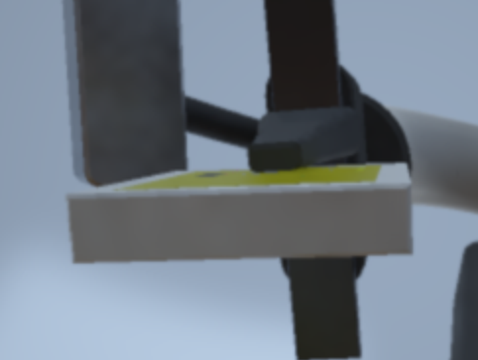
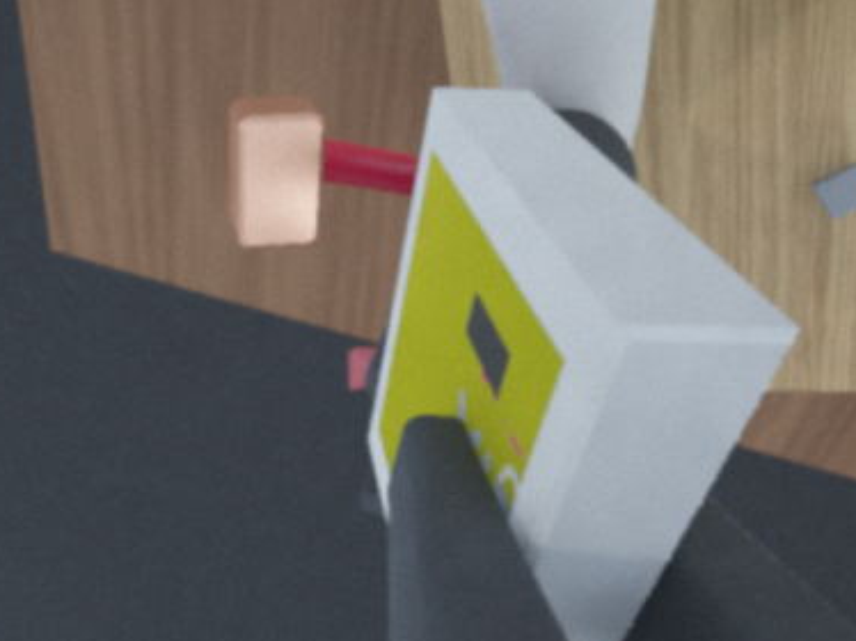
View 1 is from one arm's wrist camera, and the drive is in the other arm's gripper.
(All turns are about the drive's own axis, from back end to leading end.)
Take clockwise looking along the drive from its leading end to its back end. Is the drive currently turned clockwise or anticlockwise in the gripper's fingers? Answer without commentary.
Clockwise
